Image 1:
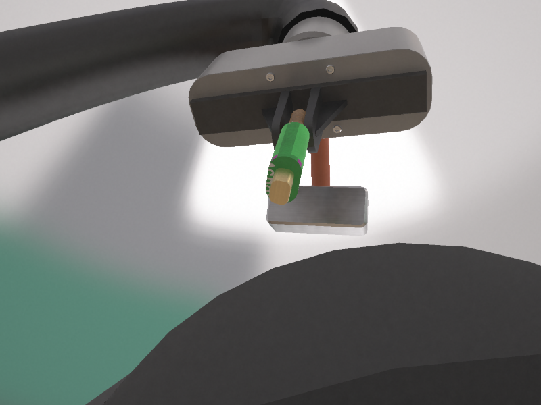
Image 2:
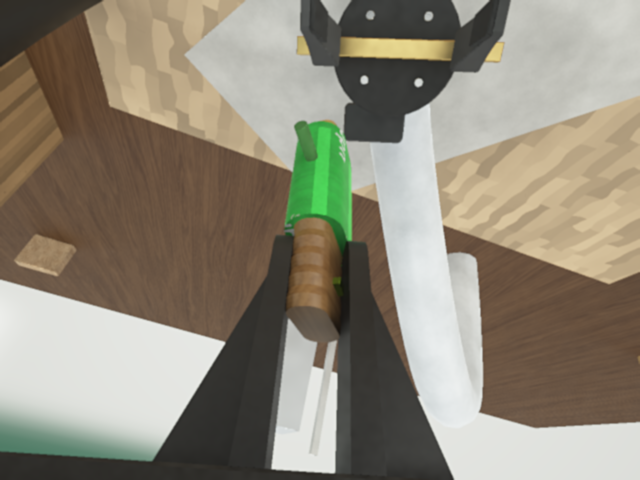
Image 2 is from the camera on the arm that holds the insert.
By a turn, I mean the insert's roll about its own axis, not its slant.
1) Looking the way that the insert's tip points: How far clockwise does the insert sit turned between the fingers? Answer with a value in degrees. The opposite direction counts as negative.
-18.6
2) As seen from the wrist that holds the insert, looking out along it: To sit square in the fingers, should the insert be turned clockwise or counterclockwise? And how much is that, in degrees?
18.6° clockwise
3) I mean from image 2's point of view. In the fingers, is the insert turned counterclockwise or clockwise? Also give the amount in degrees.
18.6° counterclockwise
